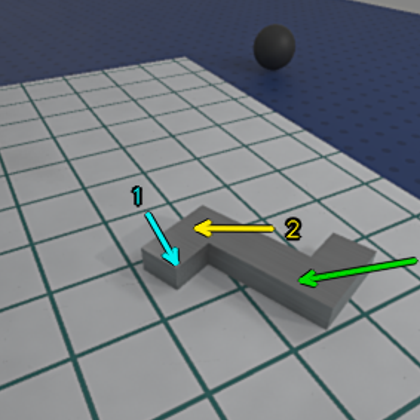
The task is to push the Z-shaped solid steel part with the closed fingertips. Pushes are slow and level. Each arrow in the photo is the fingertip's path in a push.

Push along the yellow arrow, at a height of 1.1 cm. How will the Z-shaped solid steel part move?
It slides, and turns counterclockwise by about 15° (seen from above).
